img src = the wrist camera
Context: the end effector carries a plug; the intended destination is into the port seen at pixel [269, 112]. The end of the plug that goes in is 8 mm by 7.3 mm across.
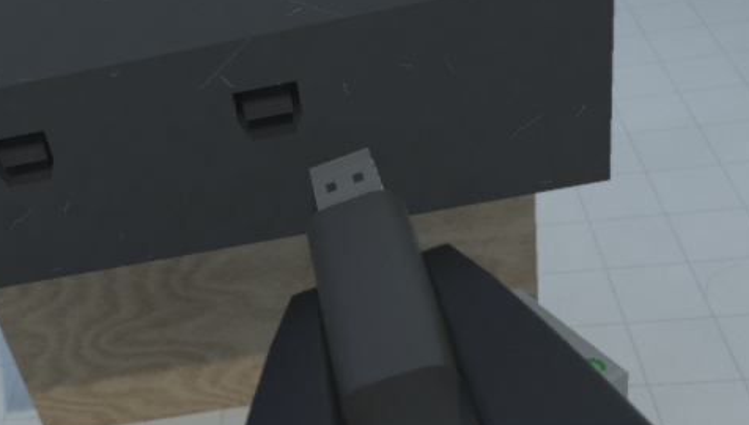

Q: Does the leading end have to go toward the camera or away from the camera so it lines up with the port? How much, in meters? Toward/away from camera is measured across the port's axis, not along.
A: Toward, 0.009 m

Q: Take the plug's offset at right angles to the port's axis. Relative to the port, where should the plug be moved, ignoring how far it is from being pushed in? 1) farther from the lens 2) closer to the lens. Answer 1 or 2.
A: 2

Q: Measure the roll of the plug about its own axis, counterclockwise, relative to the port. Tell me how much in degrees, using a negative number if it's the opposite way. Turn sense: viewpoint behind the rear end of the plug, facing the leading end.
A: +12

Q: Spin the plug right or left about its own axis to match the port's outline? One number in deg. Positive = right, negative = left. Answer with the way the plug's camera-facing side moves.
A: +12

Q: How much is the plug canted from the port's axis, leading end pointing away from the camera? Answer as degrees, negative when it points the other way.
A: 0

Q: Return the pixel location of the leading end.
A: (347, 178)

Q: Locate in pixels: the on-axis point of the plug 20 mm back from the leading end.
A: (374, 278)

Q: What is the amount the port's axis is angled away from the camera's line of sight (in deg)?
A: 32°

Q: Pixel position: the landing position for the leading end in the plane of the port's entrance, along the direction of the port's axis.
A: (341, 155)
